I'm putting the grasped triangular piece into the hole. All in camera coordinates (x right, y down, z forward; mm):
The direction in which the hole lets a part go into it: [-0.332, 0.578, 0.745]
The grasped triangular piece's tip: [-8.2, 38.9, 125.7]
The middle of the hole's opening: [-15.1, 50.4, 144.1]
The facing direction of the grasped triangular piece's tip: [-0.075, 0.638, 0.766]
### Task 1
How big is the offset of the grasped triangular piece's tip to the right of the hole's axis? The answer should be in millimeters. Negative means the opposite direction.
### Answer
-1
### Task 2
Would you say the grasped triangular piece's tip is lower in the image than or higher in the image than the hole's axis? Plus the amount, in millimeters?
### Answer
2 mm lower
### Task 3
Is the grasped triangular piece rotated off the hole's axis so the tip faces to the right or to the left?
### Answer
Right
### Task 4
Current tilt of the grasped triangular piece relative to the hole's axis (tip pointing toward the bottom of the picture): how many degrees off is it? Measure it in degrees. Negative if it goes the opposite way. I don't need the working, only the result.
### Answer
+2
